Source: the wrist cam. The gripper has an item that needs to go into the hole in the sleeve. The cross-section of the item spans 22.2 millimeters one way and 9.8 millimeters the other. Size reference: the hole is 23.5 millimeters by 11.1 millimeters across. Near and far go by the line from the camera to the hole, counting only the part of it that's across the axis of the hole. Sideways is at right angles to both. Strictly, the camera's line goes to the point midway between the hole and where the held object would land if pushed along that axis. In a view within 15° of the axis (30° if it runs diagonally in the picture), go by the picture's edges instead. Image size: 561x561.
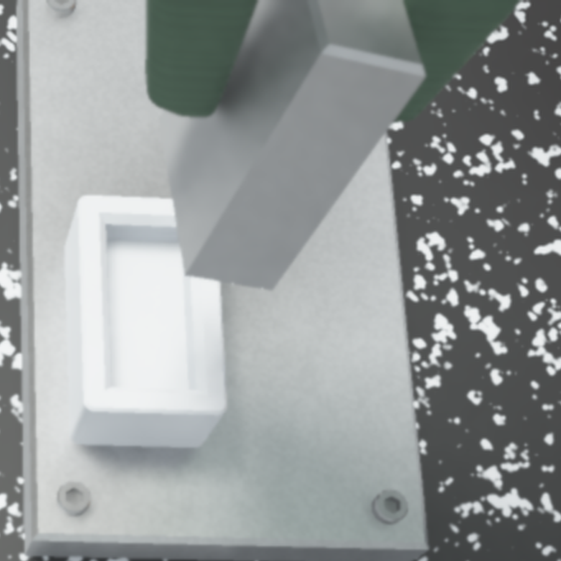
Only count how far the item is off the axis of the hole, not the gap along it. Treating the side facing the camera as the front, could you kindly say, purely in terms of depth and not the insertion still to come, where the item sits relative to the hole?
In front of it
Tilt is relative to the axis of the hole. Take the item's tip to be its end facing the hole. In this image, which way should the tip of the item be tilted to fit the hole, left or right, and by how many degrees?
Right, 4 degrees
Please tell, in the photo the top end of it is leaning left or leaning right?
right
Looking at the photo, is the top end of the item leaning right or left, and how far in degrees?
Right, 4°
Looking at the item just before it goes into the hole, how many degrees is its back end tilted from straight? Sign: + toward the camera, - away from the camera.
-16°
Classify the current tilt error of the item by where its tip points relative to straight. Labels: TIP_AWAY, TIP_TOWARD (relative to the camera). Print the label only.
TIP_TOWARD
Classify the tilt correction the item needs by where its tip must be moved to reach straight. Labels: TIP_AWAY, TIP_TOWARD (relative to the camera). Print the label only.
TIP_AWAY
